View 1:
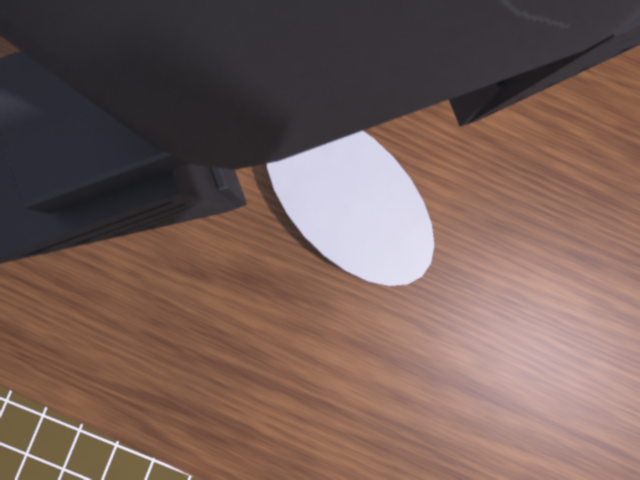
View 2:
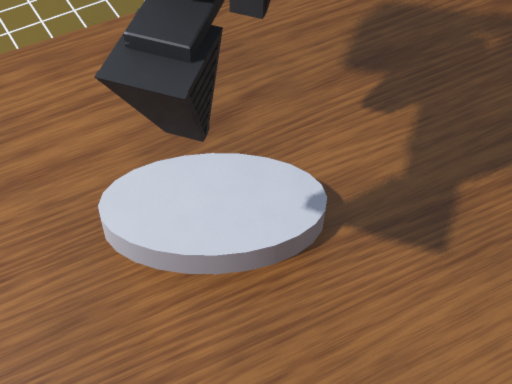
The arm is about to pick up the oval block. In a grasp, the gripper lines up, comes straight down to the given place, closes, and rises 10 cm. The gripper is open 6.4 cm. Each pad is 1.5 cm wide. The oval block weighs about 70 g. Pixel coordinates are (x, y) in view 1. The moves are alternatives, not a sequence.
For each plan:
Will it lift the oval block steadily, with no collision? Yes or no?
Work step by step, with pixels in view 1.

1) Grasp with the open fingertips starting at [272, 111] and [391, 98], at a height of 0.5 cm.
Way in: clear.
The fingers overlap it by 1.1 cm from their tips.
They only catch its edge, so the first finger pushes it aside.
Answer: No

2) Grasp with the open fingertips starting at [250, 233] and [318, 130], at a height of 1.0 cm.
Way in: a finger hits the oval block at [330, 132].
Answer: No

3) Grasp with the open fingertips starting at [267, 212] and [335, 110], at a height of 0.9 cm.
Way in: clear.
The fingers overlap it by 0.7 cm from their tips.
Width at the pads: 5.2 cm
Once gripped, the pads press on it about 20° from head-on.
Weight: about 70 g
Center of mass: [347, 198], 3.1 cm horizontally from the middle of where it's gripped
The pads can hold that.
Answer: Yes

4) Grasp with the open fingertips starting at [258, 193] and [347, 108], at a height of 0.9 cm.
Way in: clear.
The fingers overlap it by 0.7 cm from their tips.
Width at the pads: 5.0 cm
Once gripped, the pads press on it about 20° from head-on.
Weight: about 70 g
Center of mass: [347, 198], 3.4 cm horizontally from the middle of where it's gripped
The pads can hold that.
Answer: Yes
